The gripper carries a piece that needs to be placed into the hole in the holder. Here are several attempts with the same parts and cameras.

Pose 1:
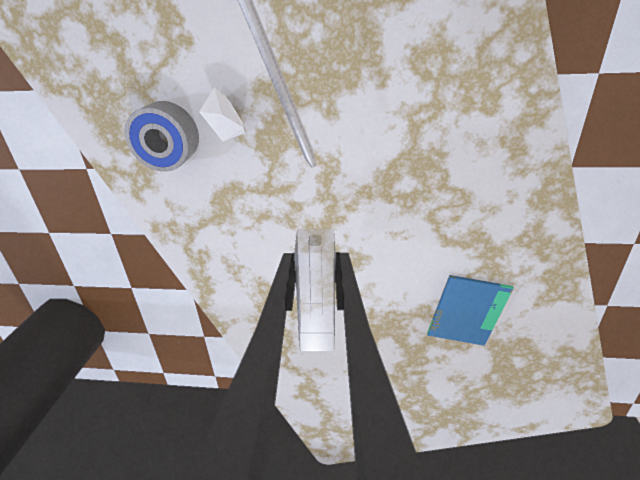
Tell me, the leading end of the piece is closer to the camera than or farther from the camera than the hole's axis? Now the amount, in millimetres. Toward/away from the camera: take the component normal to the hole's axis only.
0.0 mm
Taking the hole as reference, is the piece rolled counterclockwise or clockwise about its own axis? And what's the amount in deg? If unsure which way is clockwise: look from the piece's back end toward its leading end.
3° counterclockwise
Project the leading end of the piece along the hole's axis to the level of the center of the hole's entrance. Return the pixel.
[314, 240]
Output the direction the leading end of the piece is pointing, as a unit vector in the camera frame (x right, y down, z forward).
[0.35, 0.77, 0.53]

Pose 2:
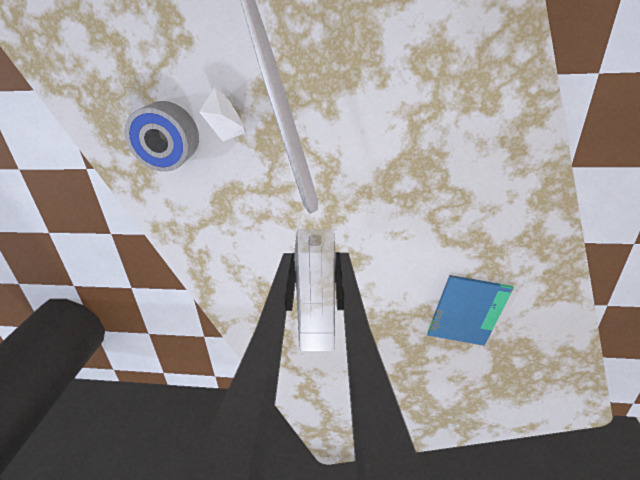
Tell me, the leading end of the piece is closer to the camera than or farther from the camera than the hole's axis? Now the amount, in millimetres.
25.5 mm farther
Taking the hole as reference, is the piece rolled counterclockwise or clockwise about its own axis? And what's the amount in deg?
39° clockwise
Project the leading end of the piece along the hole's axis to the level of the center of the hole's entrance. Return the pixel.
[313, 212]
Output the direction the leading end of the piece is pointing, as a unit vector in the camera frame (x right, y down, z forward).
[0.29, 0.91, 0.31]

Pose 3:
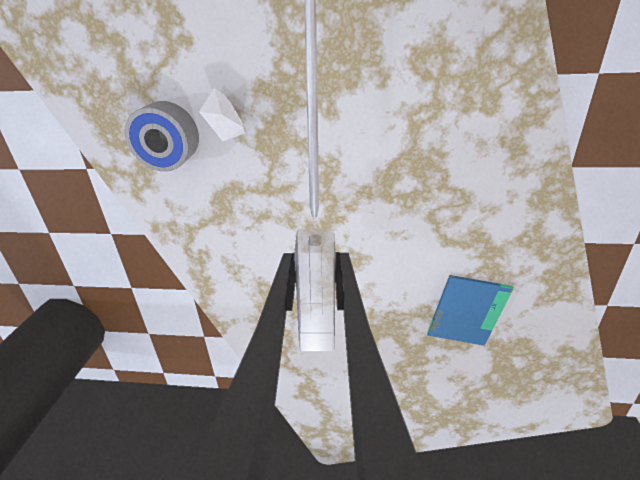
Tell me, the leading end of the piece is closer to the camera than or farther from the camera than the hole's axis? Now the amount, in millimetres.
0.0 mm
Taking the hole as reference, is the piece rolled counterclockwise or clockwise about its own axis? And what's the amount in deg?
0°
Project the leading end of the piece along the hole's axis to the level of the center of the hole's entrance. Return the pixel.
[315, 240]
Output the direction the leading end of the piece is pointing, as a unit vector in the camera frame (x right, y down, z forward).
[0.01, 0.89, 0.46]

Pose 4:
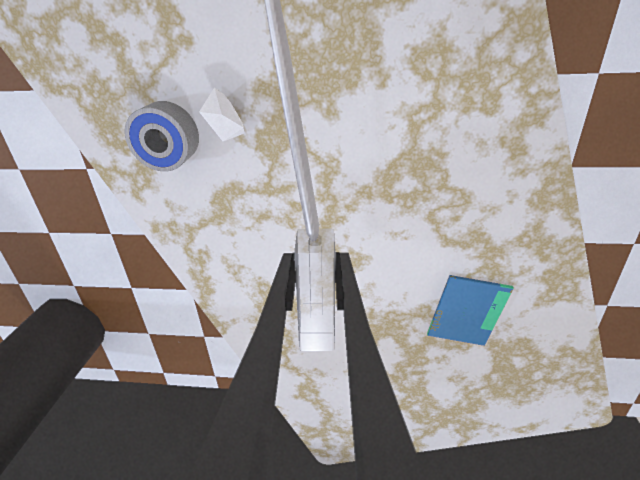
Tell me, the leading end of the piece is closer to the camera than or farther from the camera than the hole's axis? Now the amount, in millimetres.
1.6 mm closer
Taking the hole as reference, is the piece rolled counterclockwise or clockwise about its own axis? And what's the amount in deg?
17° clockwise
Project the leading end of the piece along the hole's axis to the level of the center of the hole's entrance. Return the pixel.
[314, 242]
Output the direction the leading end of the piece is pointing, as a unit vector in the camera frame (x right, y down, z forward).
[0.15, 0.88, 0.45]

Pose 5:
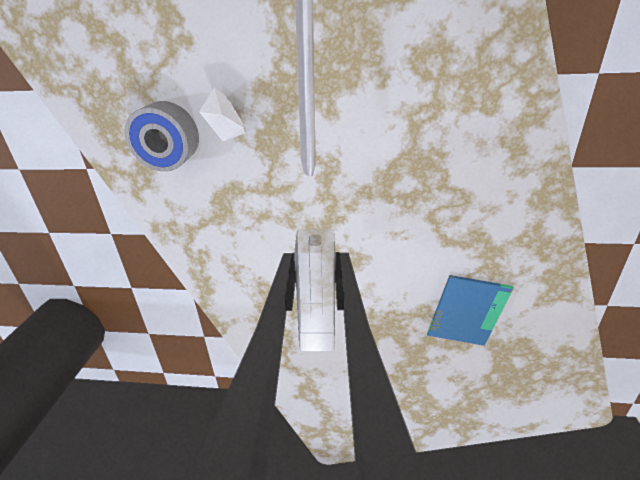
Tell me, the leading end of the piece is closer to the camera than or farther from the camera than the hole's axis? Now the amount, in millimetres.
0.2 mm closer
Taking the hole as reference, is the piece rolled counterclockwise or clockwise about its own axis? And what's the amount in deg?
24° counterclockwise
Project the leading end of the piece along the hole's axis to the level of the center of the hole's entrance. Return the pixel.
[310, 240]
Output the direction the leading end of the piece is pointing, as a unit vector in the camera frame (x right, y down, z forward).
[0.01, 0.89, 0.46]

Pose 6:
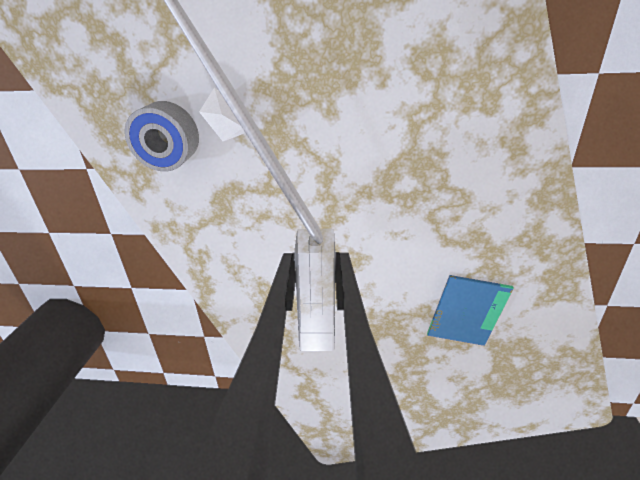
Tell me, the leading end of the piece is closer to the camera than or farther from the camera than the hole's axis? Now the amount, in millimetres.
1.9 mm closer
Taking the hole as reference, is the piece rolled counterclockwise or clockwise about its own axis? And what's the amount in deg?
0°
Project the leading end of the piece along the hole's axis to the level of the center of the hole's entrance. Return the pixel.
[320, 242]
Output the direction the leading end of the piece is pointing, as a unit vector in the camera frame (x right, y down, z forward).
[0.49, 0.78, 0.38]

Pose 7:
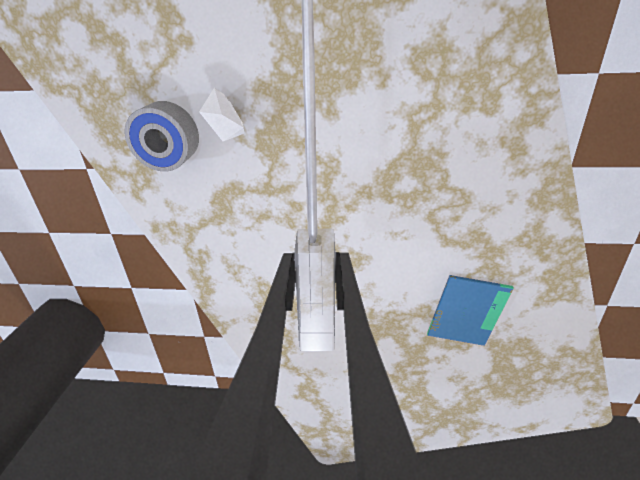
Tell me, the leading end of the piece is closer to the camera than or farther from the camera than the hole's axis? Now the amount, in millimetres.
1.6 mm closer
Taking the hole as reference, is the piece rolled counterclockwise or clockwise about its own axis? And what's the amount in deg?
5° counterclockwise
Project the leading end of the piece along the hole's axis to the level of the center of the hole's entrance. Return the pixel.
[312, 242]
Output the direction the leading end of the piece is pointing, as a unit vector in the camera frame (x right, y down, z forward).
[0.01, 0.88, 0.48]

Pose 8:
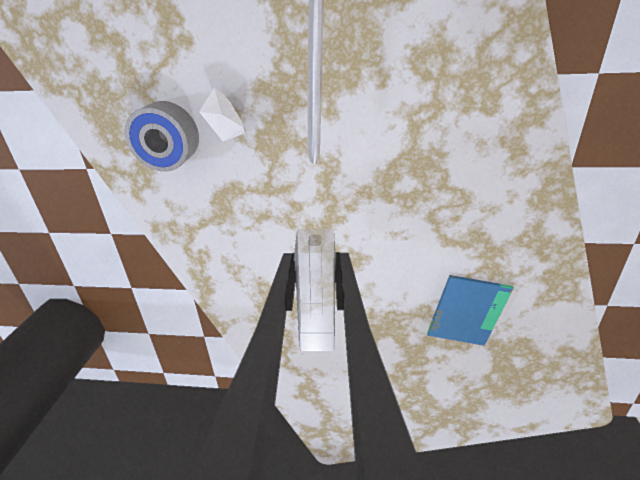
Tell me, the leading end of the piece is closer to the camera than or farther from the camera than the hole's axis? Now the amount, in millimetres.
8.8 mm farther
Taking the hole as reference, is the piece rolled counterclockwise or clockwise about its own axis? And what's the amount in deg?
17° counterclockwise
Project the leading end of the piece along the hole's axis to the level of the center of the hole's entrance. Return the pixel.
[314, 229]
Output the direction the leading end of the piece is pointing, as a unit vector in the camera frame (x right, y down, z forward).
[-0.02, 0.89, 0.46]
